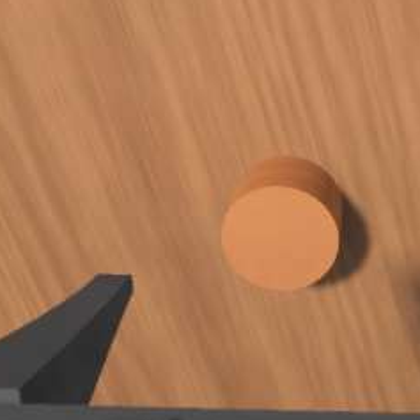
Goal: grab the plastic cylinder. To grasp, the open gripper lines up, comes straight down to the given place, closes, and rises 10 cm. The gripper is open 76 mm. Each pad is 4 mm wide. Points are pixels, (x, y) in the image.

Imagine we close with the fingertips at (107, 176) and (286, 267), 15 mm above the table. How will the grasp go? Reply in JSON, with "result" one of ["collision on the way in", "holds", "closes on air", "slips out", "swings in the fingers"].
{"result": "collision on the way in"}
